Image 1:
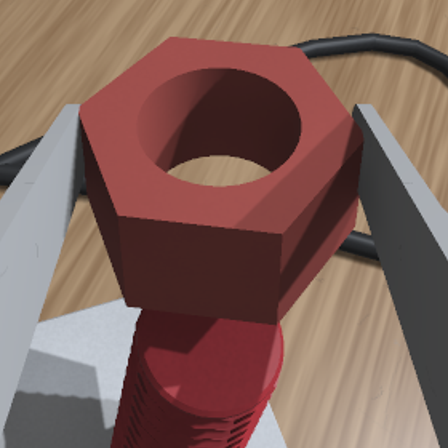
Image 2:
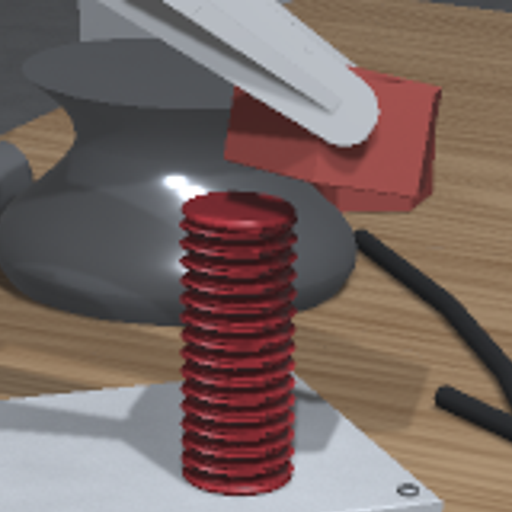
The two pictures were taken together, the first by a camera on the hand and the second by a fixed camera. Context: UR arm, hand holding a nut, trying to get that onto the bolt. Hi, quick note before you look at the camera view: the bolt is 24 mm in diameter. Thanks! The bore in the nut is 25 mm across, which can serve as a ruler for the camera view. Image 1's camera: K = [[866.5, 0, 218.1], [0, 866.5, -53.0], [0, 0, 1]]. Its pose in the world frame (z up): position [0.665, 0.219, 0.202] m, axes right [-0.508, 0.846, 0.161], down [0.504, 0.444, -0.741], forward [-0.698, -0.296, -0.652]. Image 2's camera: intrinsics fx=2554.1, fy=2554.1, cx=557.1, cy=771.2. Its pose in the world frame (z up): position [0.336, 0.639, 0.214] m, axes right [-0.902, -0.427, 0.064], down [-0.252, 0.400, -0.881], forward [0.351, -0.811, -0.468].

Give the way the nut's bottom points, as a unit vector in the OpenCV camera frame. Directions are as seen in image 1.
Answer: [0.00, 0.84, 0.55]
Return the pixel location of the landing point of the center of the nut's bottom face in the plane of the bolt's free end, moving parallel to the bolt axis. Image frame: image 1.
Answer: (212, 234)
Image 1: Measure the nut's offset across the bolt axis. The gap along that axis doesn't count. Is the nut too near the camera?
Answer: No
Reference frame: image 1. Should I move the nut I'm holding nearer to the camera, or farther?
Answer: I should move it nearer.
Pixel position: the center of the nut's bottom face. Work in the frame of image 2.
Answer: (326, 174)
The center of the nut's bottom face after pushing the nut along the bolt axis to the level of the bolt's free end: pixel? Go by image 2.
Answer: (325, 209)
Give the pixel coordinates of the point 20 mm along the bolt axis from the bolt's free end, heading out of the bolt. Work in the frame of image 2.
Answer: (239, 106)
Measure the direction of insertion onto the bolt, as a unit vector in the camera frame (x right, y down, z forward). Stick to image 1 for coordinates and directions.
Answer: [-0.16, 0.74, 0.65]
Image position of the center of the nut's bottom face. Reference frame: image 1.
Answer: (218, 212)
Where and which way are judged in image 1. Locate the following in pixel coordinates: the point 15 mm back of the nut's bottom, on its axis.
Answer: (219, 147)
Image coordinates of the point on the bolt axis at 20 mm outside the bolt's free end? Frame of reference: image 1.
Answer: (234, 272)
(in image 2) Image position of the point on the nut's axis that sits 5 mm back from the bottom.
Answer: (330, 149)
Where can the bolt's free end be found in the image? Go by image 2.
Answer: (239, 206)
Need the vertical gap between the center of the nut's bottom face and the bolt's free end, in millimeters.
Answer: 7
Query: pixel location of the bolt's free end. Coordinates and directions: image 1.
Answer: (212, 336)
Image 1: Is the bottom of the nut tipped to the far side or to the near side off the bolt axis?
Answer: Near side
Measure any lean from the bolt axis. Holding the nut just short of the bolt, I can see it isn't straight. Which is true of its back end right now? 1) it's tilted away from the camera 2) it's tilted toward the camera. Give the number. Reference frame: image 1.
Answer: 1
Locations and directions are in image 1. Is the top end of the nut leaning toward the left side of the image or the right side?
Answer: Left side
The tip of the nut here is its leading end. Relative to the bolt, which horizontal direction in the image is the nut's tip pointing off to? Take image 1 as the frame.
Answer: Right
